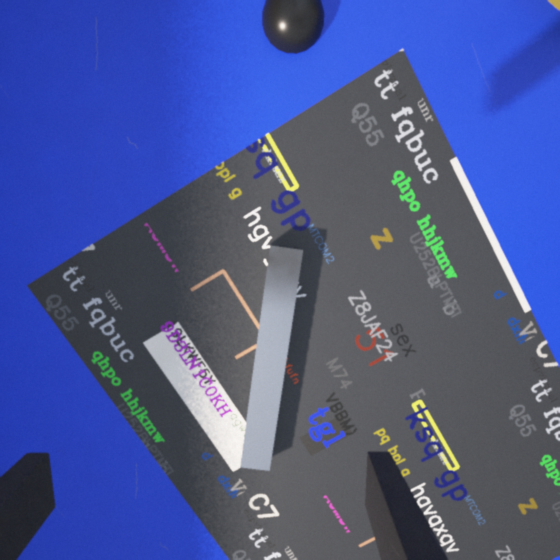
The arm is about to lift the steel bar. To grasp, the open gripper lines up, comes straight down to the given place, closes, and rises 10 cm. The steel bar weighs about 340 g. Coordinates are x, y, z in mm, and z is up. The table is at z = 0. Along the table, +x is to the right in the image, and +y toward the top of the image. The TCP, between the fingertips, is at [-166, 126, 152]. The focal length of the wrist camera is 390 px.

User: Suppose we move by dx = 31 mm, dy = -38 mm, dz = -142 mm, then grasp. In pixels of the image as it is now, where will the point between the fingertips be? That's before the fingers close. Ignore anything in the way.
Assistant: [294, 382]

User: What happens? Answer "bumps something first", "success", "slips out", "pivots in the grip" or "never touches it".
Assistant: success
